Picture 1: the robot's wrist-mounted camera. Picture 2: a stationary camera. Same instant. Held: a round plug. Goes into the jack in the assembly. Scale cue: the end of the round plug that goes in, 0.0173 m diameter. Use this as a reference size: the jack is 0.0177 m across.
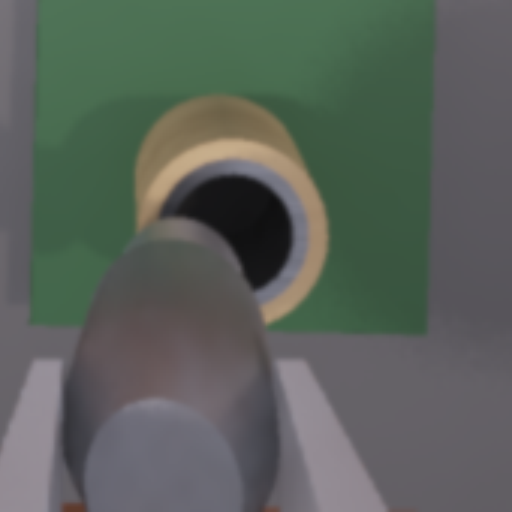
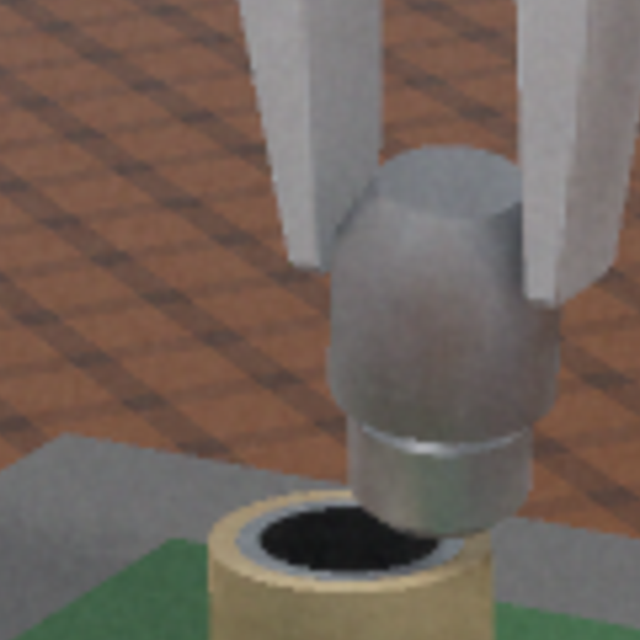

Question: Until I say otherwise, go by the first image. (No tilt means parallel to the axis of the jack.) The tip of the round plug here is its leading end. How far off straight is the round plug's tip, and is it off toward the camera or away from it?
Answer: 10°, away from the camera
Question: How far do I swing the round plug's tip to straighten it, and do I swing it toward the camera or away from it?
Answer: 10°, toward the camera
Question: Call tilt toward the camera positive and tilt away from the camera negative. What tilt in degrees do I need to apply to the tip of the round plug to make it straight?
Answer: +10°
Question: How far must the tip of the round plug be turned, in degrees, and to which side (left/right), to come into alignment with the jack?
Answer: 6 degrees, left
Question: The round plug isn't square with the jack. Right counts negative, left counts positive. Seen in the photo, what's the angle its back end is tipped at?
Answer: 6°
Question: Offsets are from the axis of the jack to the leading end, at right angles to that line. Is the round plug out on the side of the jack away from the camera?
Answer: Yes
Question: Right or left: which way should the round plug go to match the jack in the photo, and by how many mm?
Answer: Right, 8 mm
